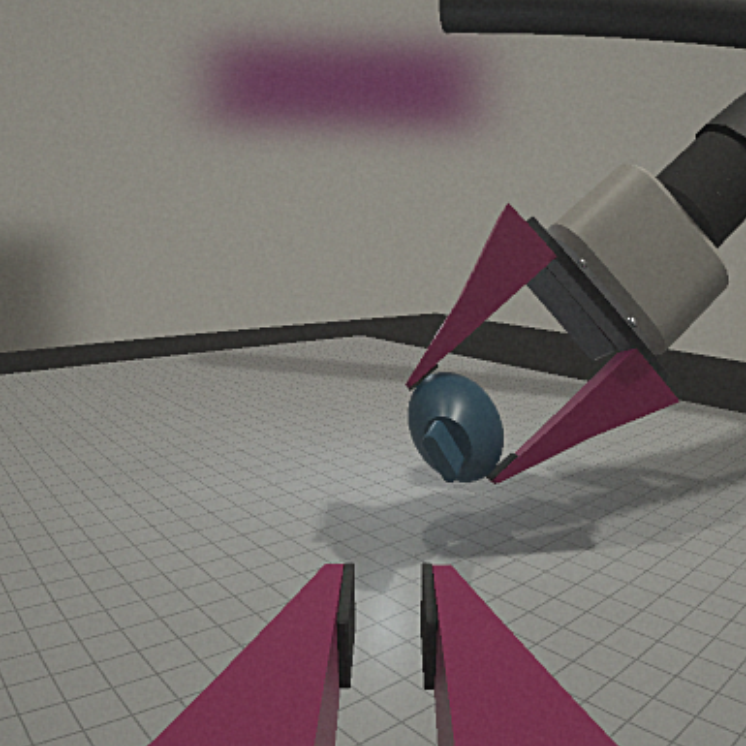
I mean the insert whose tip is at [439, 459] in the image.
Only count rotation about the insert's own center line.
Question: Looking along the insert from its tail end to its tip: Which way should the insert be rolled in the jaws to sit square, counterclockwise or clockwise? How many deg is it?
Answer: clockwise, 10.9°
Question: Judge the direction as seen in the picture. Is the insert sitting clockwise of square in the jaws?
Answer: yes
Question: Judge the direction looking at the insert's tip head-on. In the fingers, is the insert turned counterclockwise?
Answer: no
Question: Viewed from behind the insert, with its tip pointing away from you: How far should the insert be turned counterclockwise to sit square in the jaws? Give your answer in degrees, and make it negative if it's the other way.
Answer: -10.9
